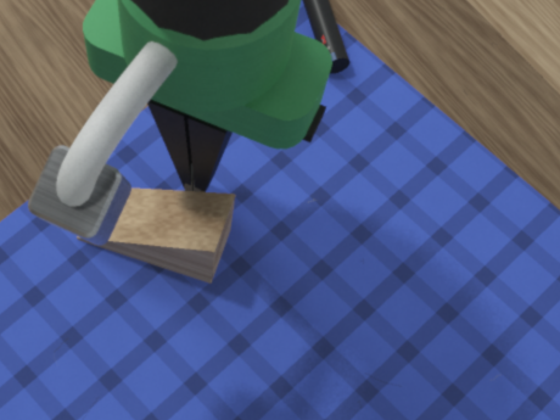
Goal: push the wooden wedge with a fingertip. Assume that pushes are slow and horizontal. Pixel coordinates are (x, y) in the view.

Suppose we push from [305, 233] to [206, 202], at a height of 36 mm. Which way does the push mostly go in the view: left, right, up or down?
left

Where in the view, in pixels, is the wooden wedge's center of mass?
[173, 230]

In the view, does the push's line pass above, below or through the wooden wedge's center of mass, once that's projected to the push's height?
Above it

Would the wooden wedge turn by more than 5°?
Yes.
